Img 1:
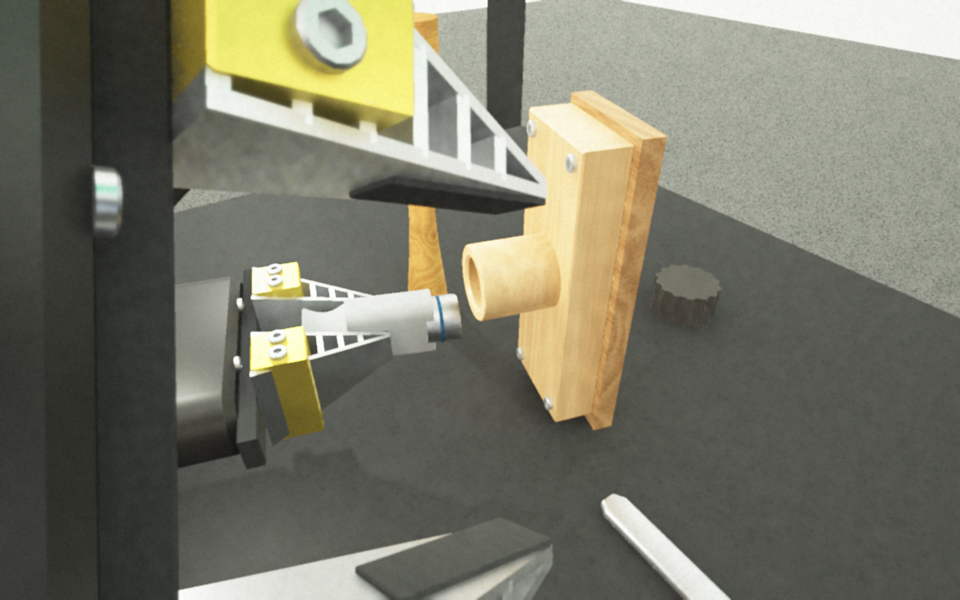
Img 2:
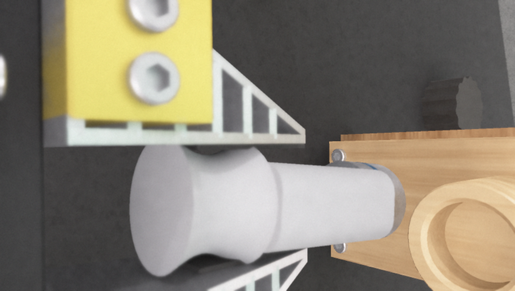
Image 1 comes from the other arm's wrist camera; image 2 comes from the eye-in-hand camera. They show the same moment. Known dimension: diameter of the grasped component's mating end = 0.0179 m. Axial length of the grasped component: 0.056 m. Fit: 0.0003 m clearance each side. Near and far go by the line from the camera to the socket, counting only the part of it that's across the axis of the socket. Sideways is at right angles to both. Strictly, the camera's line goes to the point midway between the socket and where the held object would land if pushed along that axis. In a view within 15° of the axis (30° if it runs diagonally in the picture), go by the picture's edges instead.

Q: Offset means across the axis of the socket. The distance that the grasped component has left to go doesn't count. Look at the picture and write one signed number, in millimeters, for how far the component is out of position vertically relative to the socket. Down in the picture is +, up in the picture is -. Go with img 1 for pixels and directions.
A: +11.0 mm
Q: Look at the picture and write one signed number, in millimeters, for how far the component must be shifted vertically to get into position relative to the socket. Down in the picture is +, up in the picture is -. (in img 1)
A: -11.0 mm
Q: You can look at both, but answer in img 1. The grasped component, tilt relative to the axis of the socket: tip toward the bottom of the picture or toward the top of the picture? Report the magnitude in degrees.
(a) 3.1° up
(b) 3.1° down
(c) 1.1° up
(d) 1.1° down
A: b
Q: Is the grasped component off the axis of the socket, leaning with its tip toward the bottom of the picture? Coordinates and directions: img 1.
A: yes
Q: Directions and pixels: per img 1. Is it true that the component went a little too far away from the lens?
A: Yes
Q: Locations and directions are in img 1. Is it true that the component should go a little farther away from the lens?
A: No
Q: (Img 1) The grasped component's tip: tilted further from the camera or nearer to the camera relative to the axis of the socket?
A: nearer
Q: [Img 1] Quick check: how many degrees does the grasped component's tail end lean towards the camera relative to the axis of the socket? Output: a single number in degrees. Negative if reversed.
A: -4.2
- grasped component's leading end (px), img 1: (457, 316)
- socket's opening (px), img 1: (472, 283)
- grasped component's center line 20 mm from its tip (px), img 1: (405, 323)
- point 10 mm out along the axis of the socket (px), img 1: (445, 288)
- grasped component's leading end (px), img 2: (373, 200)
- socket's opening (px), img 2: (467, 247)
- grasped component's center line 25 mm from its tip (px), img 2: (300, 201)
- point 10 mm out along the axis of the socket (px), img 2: (445, 256)
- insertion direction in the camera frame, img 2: [0.77, -0.01, 0.64]
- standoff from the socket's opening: 3.9 mm
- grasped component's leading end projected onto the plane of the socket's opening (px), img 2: (382, 199)
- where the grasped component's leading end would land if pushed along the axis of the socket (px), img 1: (467, 314)
